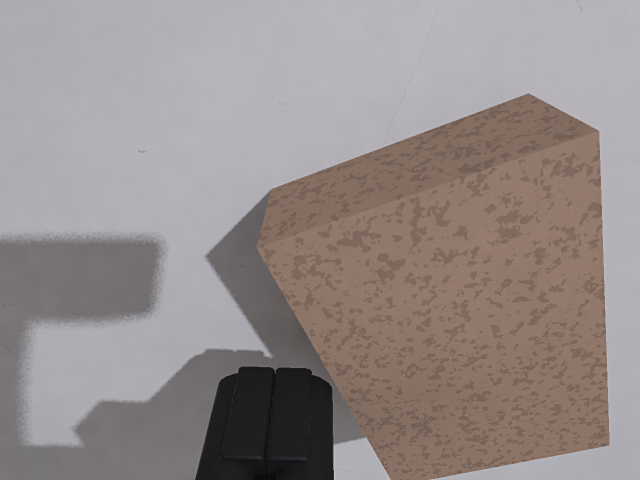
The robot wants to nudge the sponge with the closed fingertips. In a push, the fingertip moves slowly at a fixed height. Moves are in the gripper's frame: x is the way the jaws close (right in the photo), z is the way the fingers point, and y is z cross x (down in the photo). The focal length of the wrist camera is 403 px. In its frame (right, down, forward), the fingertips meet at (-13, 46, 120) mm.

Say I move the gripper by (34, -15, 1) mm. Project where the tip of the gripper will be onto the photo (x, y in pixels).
(395, 362)

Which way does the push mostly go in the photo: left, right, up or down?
right

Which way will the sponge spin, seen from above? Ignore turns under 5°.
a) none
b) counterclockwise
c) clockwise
a

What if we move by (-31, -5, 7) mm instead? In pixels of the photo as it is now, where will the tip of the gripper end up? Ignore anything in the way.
(175, 359)
